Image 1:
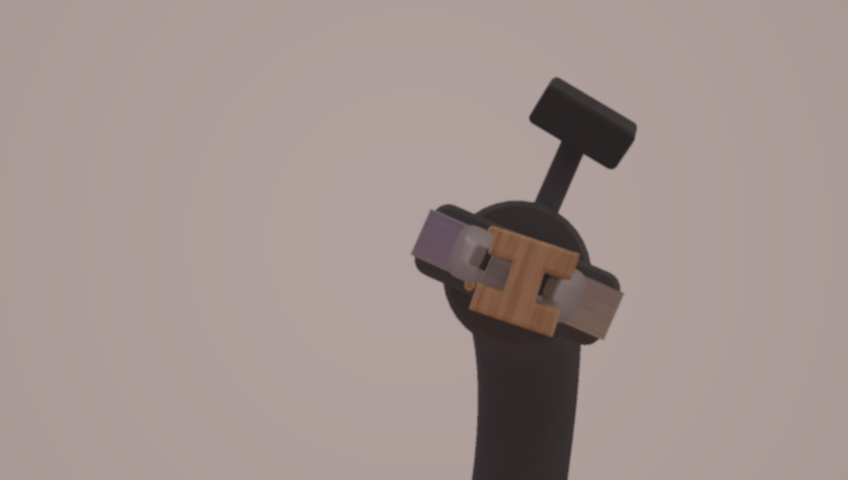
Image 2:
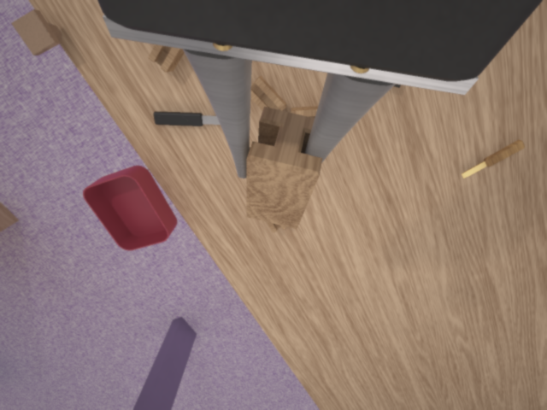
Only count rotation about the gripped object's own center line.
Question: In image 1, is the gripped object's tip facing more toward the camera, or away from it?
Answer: Toward
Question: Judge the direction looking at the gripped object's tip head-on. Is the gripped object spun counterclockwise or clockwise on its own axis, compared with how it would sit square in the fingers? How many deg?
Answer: 5° counterclockwise
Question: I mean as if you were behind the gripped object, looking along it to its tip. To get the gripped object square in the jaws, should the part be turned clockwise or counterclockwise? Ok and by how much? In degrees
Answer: 5° counterclockwise
